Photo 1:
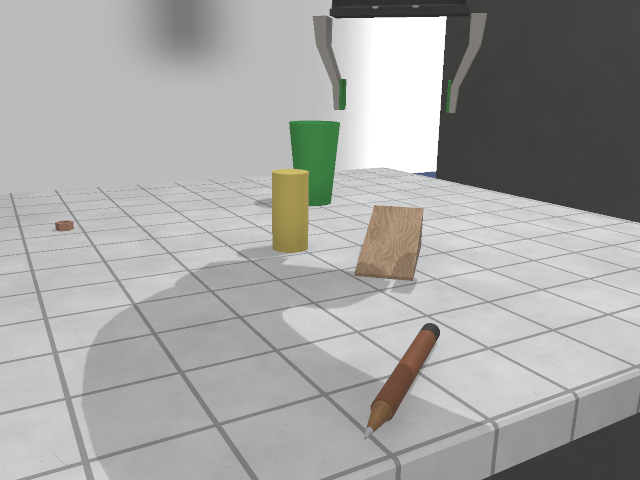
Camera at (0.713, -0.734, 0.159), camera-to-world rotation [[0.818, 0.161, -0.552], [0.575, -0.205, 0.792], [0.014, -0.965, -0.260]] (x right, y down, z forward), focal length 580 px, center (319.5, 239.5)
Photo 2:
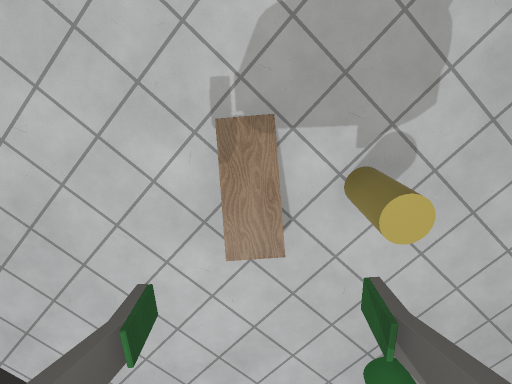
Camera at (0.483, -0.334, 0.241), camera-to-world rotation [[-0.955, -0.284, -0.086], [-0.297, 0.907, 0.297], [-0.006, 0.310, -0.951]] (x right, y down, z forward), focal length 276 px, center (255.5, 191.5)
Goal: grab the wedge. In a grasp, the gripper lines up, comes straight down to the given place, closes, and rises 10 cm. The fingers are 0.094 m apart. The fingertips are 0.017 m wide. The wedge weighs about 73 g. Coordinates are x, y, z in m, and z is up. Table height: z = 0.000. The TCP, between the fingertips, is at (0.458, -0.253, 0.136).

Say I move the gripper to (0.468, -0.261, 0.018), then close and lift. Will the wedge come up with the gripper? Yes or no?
Yes

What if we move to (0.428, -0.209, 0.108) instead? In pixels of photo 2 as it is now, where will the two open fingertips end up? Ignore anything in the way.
(206, 337) and (360, 333)

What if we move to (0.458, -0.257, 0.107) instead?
(175, 259) and (345, 254)
